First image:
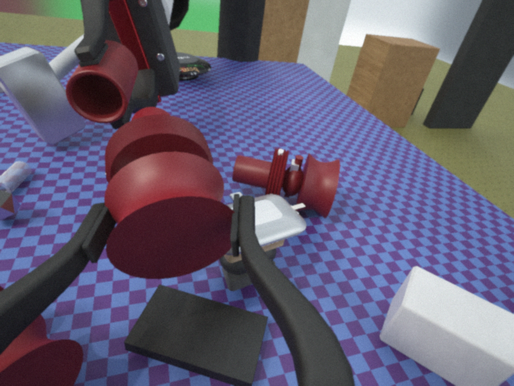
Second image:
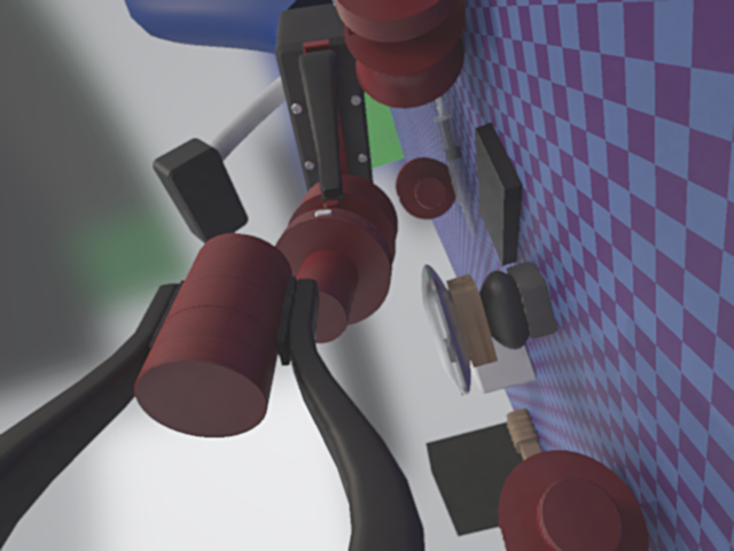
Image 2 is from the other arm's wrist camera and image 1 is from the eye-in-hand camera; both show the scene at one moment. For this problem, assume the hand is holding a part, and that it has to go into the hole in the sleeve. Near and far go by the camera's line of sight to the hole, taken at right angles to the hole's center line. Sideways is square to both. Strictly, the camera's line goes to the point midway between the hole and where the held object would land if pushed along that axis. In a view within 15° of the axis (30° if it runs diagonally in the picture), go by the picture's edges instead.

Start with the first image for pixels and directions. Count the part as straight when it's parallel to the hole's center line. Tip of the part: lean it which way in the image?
Right

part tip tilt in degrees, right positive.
-12

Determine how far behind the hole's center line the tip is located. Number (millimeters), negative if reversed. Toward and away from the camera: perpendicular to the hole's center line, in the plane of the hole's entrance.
1.7

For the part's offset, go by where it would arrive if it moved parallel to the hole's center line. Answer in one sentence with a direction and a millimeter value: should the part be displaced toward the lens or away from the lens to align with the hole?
It should be displaced 1.7 mm toward the lens.

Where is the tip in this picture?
(152, 124)

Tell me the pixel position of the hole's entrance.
(97, 98)

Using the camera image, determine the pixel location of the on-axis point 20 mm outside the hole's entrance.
(86, 121)

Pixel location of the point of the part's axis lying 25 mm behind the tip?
(159, 156)

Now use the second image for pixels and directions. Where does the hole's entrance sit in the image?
(244, 272)

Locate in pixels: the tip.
(314, 318)

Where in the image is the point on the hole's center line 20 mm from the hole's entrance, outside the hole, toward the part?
(258, 231)

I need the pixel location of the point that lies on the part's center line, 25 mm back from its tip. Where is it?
(329, 276)

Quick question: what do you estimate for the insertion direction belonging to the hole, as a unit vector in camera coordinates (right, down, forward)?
[0.01, 0.62, -0.78]

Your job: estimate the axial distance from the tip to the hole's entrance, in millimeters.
2.1

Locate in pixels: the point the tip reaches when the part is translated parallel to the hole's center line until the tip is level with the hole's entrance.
(314, 323)

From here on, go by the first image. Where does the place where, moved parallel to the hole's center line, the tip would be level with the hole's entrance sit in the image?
(152, 122)

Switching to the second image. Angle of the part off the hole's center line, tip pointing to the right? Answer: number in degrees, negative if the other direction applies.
-9

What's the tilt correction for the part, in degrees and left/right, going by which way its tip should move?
9° right
